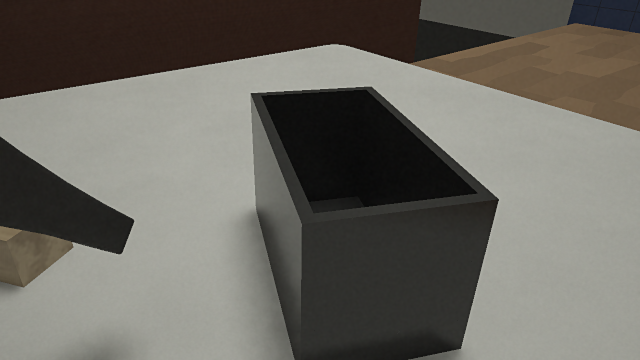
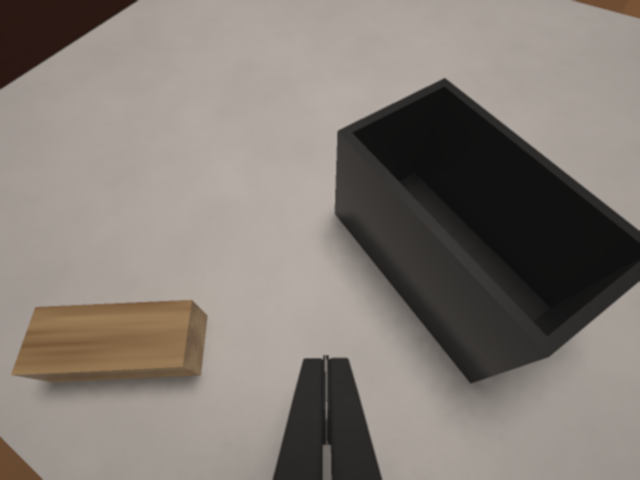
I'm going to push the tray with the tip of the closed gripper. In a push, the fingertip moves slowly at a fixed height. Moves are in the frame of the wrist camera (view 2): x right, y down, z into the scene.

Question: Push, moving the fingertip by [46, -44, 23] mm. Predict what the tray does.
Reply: It slides along with almost no turn.
